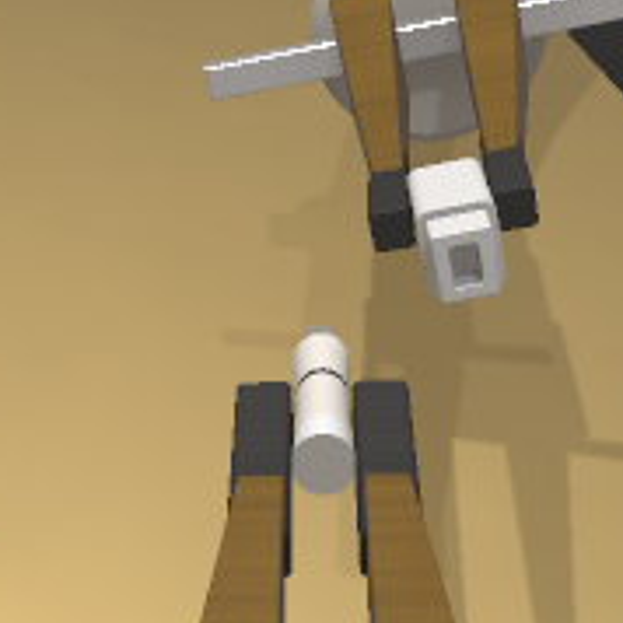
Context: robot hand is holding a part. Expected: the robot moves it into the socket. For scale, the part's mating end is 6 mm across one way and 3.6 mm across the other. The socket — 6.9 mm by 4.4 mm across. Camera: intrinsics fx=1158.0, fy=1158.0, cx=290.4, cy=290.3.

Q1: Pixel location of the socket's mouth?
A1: (466, 265)
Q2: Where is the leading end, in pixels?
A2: (321, 344)
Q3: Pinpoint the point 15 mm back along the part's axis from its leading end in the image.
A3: (322, 402)
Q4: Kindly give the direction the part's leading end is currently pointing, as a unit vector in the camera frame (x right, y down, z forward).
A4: [0.01, -0.46, 0.89]
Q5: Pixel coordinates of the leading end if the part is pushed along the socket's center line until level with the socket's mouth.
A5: (320, 288)
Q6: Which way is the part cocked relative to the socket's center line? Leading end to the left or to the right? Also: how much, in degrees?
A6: 0°
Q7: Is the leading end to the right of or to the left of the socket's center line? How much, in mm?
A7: 22.4 mm left
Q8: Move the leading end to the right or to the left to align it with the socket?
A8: Right
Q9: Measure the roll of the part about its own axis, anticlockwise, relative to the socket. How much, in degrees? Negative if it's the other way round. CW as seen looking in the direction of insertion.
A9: -11
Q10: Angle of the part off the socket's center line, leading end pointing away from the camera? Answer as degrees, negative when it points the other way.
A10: 0
